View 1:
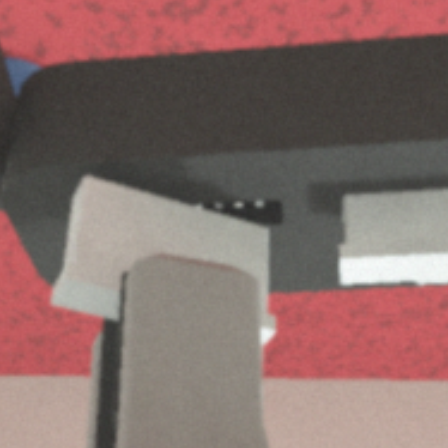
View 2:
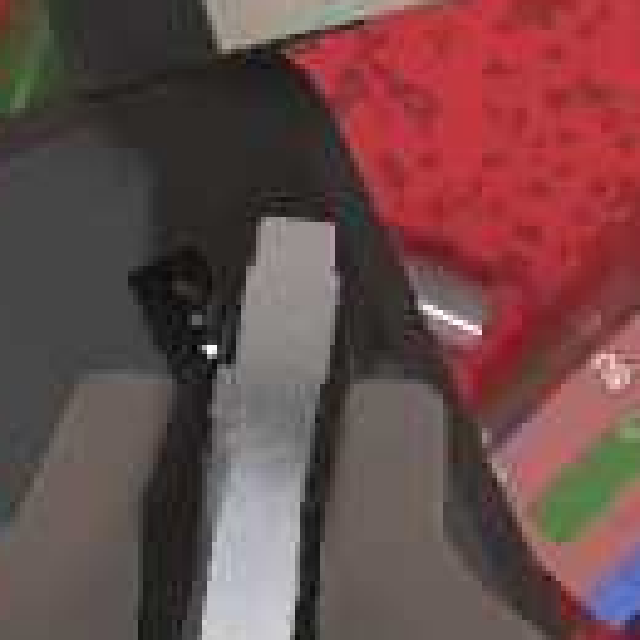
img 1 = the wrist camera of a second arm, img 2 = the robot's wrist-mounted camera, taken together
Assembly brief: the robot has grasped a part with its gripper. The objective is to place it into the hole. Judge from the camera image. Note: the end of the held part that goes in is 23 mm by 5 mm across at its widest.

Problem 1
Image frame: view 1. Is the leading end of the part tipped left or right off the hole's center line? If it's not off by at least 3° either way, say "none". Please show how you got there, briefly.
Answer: Leading end at [171, 212]
10 mm back along its center line: [167, 282]
If it were straight, that would be at [168, 285]
The difference has a component of 0.7 px left
At about 8.82 px/mm, that's 0.7 / 8.82 = 0.1 mm
Its rear end leans asin(0.1 / 10) = 1° that way, so its leading end points right
So: none
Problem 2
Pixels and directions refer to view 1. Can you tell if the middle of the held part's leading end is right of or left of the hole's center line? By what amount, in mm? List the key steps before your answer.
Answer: Leading end at [171, 212], hole at [188, 217]
Gap along the axis ≈ 2.2 mm
Pushed straight in, it lands at [172, 197]
Its miss has a component of 16.8 px left
Scale that way ≈ 8.23 px/mm
Offset = 16.8 / 8.23 = 2.0 mm
So: Left, 2.0 mm
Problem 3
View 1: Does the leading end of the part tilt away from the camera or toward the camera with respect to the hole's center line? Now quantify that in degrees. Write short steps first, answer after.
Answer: Leading end at [171, 212]
10 mm back along its center line: [167, 282]
If it were straight, that would be at [168, 285]
The difference has a component of 2.6 px toward the camera
At about 4.51 px/mm, that's 2.6 / 4.51 = 0.6 mm
Its rear end leans asin(0.6 / 10) = 3° that way, so its leading end points away from the camera
So: Away, 3°
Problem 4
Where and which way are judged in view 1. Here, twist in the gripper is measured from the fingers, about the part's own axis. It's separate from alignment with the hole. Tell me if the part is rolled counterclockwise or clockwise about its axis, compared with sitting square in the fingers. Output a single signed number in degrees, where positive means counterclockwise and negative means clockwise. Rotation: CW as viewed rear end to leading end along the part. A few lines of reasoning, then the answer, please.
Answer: Across its leading end, its midline runs from [78, 186] to [259, 237]
Square in the fingers, that would run from [76, 191] to [262, 233]
So it's rolled about 5° clockwise
So: -5
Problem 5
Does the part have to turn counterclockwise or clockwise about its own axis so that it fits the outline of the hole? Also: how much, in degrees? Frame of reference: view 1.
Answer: Counterclockwise, 31°
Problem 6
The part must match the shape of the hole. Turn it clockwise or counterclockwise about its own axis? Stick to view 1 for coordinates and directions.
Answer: Counterclockwise
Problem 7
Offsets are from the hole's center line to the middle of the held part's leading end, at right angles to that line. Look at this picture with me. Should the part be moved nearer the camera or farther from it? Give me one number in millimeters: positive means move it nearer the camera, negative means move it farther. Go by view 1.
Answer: -4.0 mm
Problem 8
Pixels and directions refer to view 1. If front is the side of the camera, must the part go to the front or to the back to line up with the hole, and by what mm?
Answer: To the back, 4.0 mm.
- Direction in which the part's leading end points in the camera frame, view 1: [0.02, -0.83, 0.56]
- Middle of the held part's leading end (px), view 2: [277, 378]
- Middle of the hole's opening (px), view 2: [230, 405]
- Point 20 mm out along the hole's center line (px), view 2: [190, 546]
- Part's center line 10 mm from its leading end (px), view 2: [271, 439]
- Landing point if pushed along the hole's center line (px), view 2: [280, 365]
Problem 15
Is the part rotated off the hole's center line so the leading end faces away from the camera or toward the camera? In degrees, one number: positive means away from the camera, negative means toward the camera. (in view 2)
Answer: 2
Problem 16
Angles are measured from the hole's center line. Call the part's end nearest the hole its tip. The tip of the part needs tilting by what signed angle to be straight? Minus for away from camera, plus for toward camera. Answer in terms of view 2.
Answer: +2°
